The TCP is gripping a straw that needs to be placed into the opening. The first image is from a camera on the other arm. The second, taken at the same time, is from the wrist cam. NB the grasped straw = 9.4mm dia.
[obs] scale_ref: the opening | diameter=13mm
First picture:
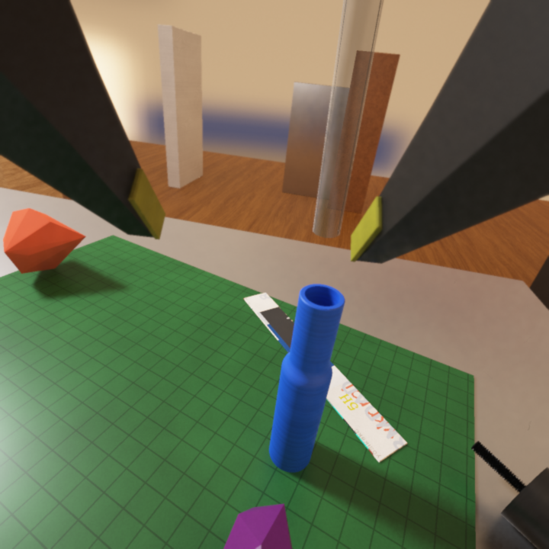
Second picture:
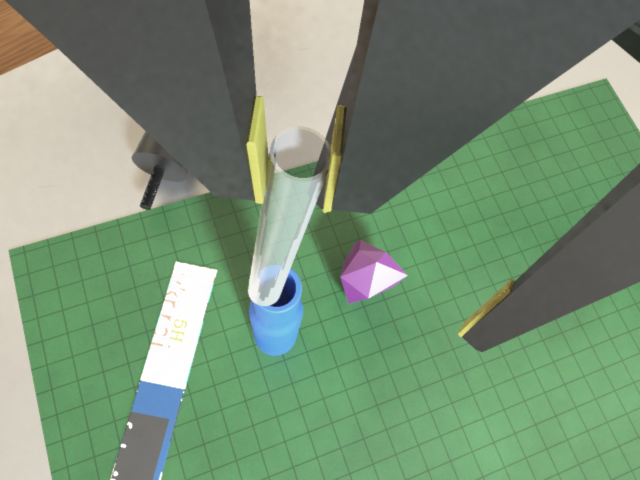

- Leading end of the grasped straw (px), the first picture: (326, 231)
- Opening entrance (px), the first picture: (322, 295)
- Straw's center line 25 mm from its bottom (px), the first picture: (338, 158)
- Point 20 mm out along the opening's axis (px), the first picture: (332, 246)
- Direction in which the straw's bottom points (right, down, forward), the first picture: [-0.05, 0.82, 0.57]
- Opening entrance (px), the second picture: (276, 287)
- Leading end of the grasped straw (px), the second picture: (264, 290)
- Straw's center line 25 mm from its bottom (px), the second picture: (271, 263)
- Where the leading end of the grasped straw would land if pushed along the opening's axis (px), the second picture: (265, 306)
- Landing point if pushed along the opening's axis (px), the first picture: (316, 285)
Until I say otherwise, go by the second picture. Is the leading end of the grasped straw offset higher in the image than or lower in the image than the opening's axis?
Lower
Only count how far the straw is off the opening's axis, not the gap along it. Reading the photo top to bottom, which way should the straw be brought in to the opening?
Toward the top
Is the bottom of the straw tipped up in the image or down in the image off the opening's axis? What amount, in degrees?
1.6 degrees down
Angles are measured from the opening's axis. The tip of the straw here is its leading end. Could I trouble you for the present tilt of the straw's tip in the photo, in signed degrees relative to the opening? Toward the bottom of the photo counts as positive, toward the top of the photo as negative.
+1.6°
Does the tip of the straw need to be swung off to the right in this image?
Yes.
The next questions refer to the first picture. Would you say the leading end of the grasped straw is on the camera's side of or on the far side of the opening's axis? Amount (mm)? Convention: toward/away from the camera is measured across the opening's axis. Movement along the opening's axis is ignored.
6.5 mm to the far side
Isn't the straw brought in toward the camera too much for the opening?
No
